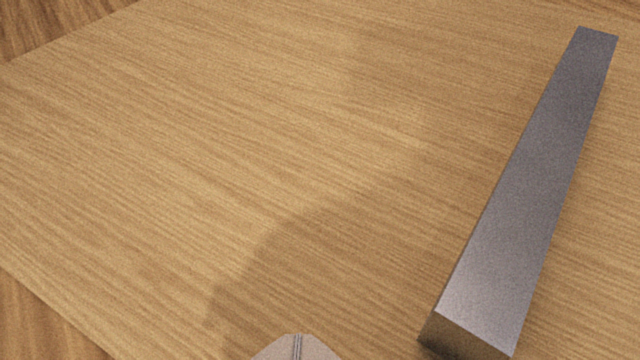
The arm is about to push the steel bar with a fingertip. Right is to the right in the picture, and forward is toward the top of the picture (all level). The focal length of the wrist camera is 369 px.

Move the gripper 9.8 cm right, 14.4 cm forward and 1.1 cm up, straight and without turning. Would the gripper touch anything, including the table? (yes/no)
no

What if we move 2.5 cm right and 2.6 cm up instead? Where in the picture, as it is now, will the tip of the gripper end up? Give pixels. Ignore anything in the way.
[383, 310]
